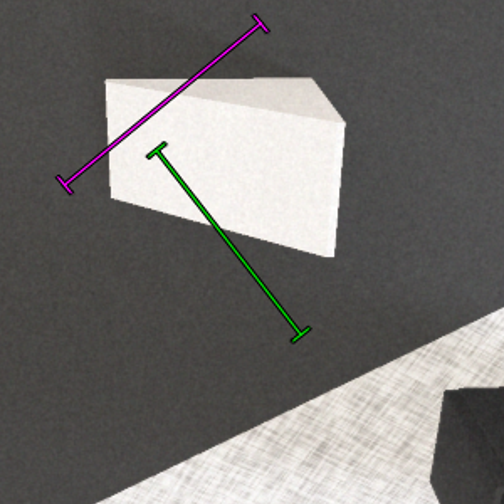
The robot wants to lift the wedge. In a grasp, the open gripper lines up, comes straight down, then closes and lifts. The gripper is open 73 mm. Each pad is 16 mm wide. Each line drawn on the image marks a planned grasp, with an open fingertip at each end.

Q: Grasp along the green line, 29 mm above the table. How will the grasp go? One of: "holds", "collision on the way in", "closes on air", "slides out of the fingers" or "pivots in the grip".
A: slides out of the fingers
